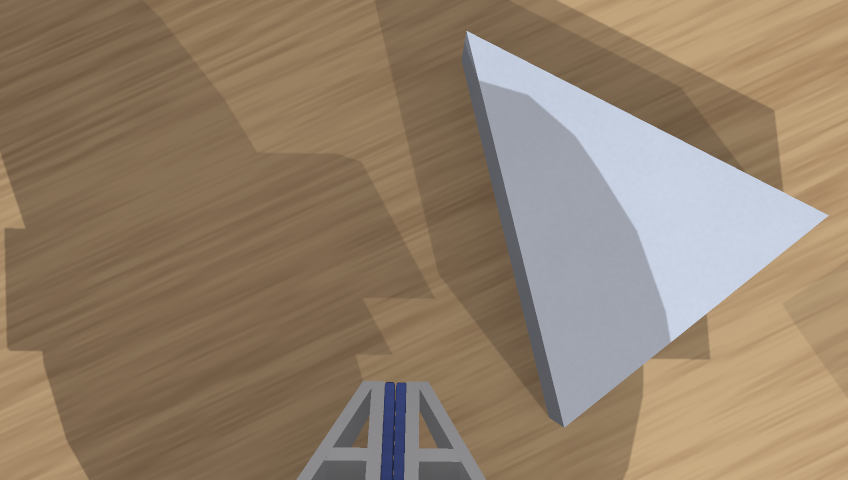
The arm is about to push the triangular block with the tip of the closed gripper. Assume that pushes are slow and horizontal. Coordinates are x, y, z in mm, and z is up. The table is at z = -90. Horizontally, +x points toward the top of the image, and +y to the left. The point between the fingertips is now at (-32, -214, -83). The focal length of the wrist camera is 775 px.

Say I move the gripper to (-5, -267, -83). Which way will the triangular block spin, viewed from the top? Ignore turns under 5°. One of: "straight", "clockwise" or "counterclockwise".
counterclockwise

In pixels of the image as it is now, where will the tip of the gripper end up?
(691, 235)

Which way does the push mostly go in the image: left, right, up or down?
right

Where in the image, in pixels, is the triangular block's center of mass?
(608, 226)

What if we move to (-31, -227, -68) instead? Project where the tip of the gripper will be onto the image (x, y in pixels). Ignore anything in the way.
(477, 388)

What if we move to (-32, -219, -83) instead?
(422, 391)
